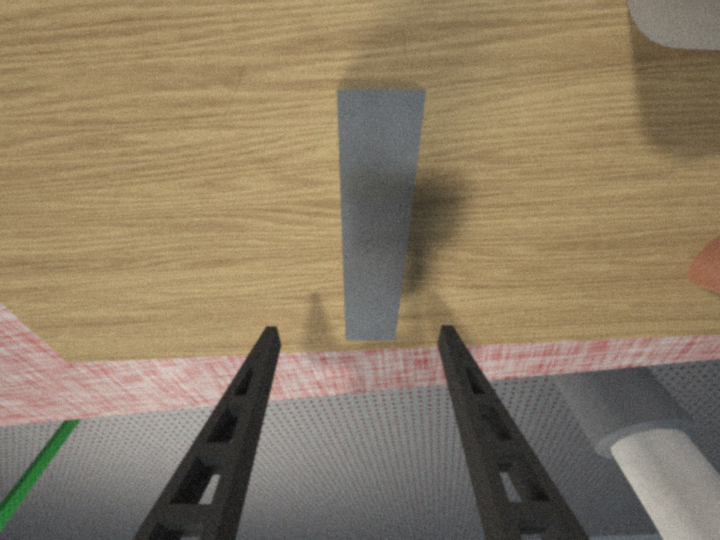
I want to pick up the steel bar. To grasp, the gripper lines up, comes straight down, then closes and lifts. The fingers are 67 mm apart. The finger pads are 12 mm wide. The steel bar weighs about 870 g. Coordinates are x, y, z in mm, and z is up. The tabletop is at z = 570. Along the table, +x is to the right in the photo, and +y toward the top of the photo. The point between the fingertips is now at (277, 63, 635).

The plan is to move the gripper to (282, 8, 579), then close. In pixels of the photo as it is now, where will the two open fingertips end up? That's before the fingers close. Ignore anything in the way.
(316, 322) and (414, 321)

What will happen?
It swings in the fingers, since they grip too far from its center of mass.

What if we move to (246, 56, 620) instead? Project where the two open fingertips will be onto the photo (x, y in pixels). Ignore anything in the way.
(221, 319) and (363, 318)

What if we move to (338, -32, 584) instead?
(395, 364) and (485, 364)

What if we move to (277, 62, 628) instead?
(283, 323) and (435, 322)

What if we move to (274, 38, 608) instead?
(291, 325) and (414, 324)

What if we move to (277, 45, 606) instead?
(296, 315) and (422, 314)

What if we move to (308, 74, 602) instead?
(354, 267) and (491, 266)

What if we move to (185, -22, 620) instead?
(161, 405) and (267, 404)

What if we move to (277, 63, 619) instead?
(286, 307) and (431, 306)
